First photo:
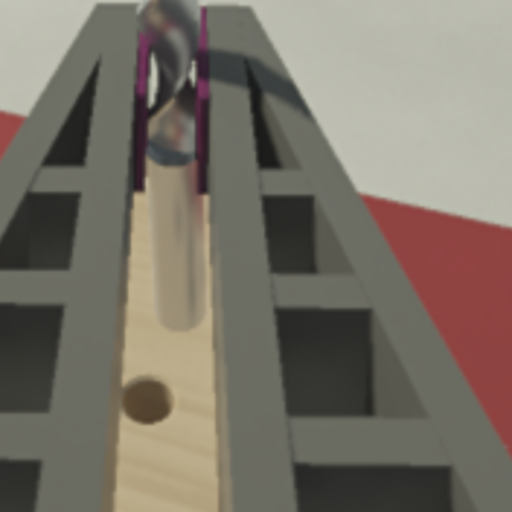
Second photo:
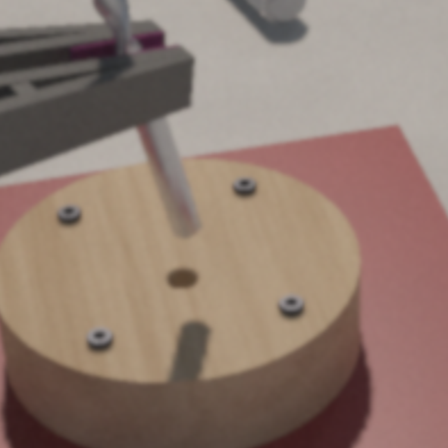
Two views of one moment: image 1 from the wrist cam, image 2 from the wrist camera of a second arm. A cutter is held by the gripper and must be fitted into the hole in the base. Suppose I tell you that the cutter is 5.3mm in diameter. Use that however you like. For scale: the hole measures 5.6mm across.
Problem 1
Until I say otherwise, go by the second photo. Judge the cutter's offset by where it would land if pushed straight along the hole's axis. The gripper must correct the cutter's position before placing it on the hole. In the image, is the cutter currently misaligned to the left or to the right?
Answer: To the right
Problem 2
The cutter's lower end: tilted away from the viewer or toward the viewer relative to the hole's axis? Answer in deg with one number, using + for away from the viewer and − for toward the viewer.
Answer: +4
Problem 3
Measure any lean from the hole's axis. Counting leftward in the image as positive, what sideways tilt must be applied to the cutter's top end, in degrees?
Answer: -11°
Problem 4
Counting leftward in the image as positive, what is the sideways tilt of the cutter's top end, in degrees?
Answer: 11°
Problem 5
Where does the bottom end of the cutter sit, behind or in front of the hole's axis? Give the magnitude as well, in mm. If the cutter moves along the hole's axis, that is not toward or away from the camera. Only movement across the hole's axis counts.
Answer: 3.0 mm in front
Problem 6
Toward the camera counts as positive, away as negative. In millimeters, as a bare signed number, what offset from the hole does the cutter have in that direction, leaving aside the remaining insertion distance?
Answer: 3.0
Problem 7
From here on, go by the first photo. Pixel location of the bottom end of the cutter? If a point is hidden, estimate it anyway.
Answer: (180, 310)
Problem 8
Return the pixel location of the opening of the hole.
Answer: (148, 399)
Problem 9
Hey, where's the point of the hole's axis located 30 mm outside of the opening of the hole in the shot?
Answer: (144, 173)
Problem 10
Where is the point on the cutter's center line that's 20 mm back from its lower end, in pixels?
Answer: (175, 185)
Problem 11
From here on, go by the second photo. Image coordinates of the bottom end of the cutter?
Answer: (187, 229)
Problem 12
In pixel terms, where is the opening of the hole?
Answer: (182, 278)
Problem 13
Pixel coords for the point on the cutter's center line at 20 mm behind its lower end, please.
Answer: (156, 137)
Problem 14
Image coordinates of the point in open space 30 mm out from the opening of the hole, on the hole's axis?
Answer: (169, 132)
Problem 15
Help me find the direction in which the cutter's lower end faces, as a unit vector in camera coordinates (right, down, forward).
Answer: [0.20, 0.69, 0.69]
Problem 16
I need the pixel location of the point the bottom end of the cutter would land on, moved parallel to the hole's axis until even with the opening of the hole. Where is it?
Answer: (192, 287)
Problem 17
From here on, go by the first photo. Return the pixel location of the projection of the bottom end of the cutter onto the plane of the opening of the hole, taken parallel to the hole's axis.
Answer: (180, 398)
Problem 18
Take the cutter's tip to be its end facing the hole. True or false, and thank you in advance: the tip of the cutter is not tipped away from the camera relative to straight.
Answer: False
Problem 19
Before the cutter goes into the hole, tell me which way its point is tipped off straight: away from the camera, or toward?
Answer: Away
